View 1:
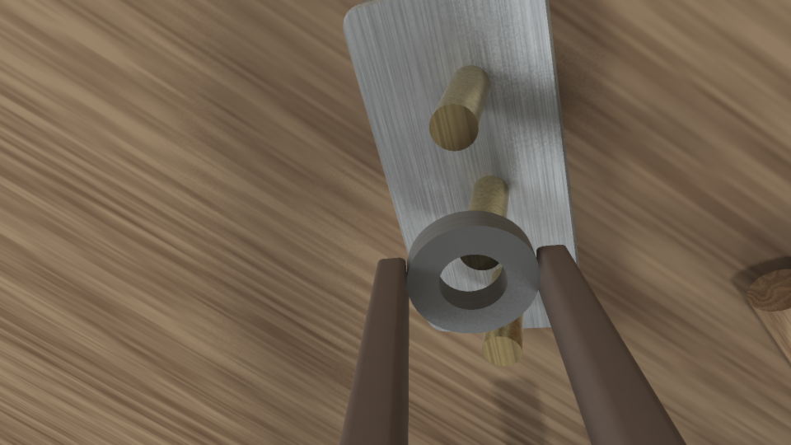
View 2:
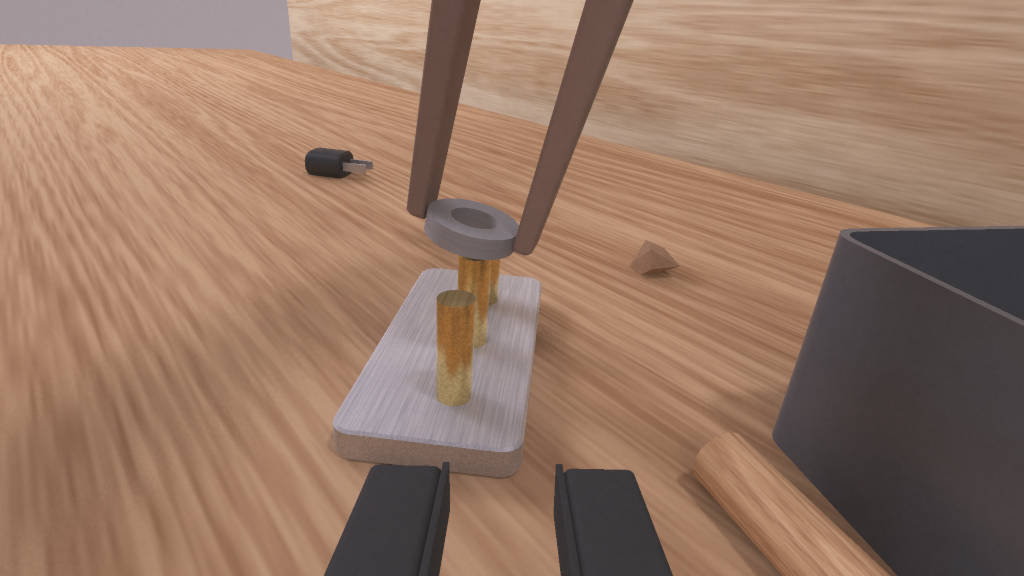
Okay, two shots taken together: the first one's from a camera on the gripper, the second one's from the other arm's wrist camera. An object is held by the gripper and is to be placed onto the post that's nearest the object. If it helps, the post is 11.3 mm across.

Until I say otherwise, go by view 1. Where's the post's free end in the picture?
(480, 252)
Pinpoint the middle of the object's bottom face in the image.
(470, 265)
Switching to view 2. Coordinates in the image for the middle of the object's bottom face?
(469, 237)
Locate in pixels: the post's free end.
(474, 254)
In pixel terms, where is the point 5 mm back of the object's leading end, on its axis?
(473, 224)
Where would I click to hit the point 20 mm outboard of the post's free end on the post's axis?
(476, 198)
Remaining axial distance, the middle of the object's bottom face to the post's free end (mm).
6 mm
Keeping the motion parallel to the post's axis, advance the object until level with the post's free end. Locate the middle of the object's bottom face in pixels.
(469, 253)
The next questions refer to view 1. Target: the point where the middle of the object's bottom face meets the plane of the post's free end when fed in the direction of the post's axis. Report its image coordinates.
(472, 252)
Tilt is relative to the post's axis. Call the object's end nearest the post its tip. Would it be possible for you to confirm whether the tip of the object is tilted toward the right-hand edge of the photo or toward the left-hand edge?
It is tilted toward the left-hand edge.
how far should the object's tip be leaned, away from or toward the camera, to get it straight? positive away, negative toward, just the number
-2.1°
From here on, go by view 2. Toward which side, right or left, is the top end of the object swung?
right
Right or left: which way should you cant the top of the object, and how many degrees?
Left, 11.3 degrees
